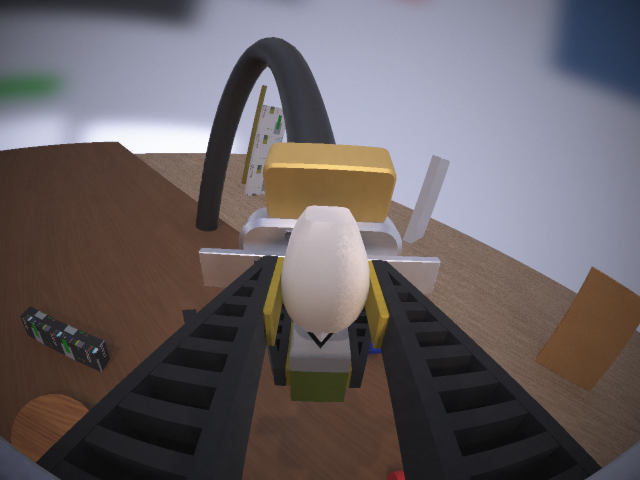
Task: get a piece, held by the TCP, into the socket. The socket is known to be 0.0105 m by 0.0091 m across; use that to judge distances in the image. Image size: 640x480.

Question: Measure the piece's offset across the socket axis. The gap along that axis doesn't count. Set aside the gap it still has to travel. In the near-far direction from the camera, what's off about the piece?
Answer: It's too near the camera.
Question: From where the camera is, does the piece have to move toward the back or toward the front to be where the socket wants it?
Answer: back
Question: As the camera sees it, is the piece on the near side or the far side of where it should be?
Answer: the near side
